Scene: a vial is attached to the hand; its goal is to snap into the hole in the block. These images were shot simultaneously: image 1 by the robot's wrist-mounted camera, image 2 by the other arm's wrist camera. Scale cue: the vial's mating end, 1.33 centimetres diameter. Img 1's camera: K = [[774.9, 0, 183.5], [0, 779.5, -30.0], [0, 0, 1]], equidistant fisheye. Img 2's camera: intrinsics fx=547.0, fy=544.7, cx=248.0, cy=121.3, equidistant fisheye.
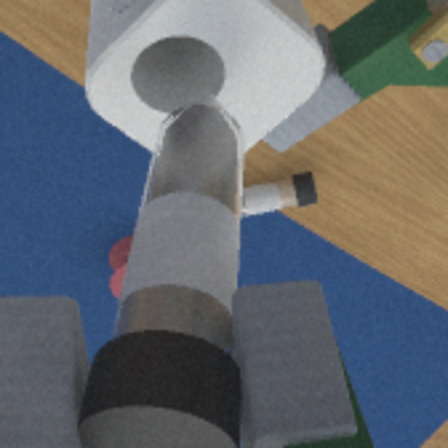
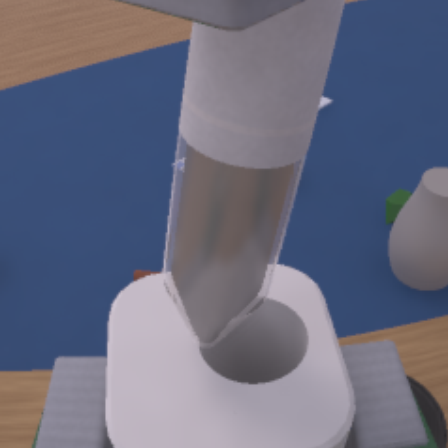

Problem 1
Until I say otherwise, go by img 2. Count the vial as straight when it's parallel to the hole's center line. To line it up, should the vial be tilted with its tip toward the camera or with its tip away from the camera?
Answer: Tilt it 3° with its tip away from the camera.

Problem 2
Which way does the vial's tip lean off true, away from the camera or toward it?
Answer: Toward

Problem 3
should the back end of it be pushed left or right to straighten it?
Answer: left

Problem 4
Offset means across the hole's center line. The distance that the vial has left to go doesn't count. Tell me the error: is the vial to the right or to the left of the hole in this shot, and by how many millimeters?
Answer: To the left, 7 millimeters
